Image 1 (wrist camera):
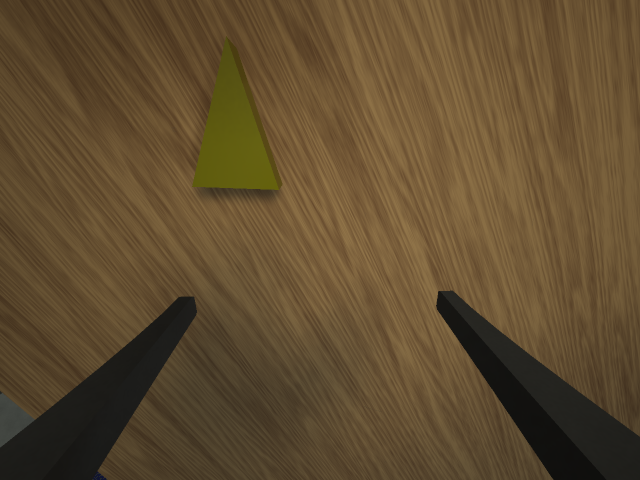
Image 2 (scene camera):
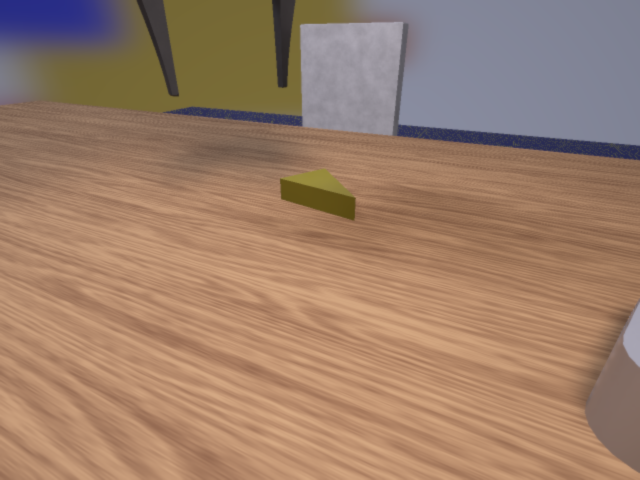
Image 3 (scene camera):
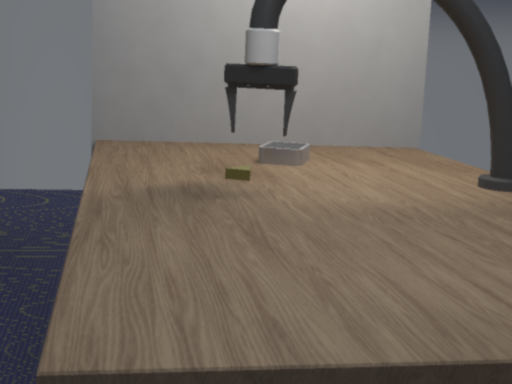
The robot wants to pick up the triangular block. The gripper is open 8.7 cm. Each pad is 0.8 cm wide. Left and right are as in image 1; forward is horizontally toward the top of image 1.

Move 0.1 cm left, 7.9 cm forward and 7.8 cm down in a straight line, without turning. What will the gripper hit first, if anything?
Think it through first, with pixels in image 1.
Path of the gripper's tip: (317, 301) to (313, 91)
Height above the table: 8.6 cm to 0.8 cm
After 9.6 cm, a finger hits the triangular block at (218, 105).
Answer: The triangular block
